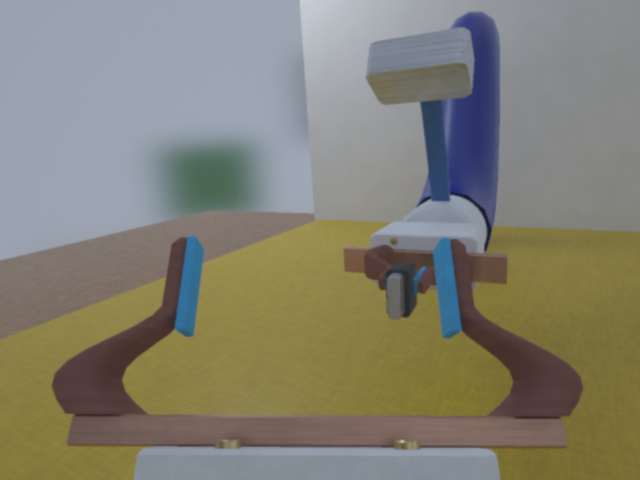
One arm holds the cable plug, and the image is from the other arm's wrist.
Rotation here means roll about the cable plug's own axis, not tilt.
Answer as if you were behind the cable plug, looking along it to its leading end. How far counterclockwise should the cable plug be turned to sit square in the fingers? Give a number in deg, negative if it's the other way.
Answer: 1

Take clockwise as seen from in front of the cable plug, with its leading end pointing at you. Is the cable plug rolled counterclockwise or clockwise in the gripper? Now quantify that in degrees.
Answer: 1° counterclockwise
